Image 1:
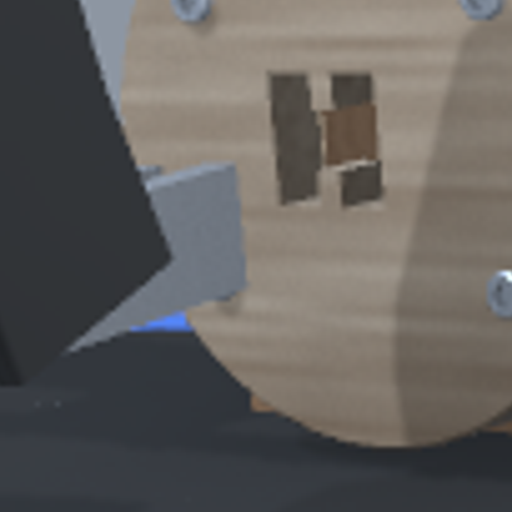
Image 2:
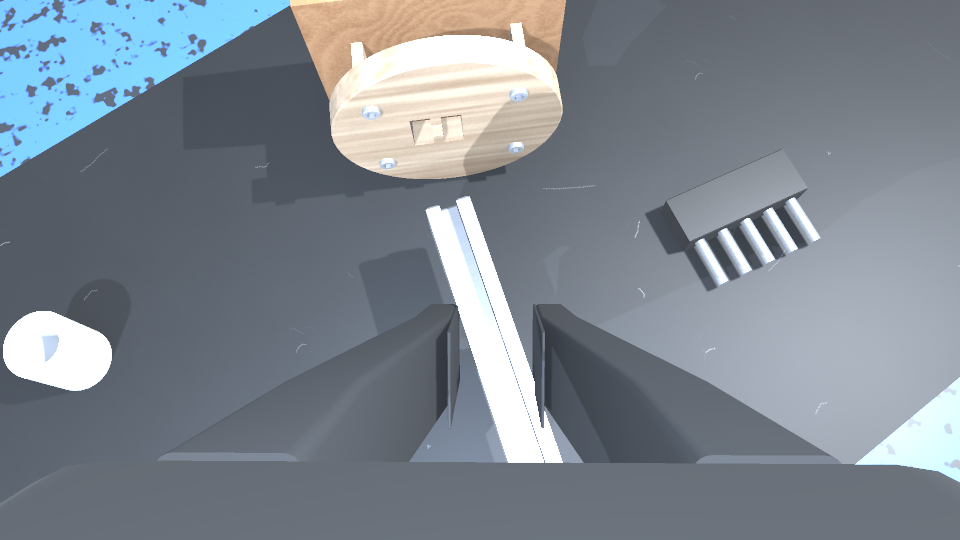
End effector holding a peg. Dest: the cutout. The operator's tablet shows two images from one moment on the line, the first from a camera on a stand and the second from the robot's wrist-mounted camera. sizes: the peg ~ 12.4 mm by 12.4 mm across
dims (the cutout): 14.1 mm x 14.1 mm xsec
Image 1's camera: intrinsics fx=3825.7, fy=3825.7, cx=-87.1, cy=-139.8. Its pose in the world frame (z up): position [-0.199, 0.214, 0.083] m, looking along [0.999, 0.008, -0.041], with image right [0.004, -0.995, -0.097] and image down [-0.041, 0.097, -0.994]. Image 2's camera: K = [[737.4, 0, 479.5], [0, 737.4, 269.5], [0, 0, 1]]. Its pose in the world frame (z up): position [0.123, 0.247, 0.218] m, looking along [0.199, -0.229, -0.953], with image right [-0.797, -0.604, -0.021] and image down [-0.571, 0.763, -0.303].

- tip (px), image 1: (191, 224)
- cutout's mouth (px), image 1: (325, 140)
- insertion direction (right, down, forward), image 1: [0.71, -0.10, 0.69]
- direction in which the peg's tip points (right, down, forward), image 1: [0.57, -0.09, 0.82]
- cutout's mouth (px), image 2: (437, 130)
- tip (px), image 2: (448, 209)
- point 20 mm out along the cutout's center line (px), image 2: (445, 196)
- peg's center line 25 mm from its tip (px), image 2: (476, 292)
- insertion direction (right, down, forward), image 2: [-0.13, -0.94, 0.30]
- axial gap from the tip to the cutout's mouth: 21.9 mm
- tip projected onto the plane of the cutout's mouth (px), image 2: (439, 139)
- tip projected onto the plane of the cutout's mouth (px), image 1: (331, 190)
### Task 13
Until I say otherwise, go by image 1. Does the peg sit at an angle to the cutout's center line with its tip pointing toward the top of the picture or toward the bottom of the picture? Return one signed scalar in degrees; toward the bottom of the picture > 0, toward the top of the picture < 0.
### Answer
-2.0
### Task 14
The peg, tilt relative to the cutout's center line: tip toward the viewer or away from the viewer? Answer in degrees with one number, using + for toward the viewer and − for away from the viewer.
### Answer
-10.7
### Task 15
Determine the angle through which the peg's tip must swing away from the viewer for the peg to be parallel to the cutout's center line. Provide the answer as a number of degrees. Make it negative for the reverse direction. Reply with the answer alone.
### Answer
-10.7
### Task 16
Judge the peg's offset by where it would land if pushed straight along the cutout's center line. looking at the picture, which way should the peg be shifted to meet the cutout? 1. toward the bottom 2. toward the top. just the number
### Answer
2
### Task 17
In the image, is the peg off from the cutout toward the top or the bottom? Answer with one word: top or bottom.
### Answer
bottom
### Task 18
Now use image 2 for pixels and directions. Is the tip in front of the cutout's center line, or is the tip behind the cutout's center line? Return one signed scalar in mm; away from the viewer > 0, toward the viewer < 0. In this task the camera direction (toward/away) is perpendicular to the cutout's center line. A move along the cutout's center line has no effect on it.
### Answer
5.2
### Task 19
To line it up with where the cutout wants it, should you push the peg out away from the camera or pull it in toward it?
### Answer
Pull in
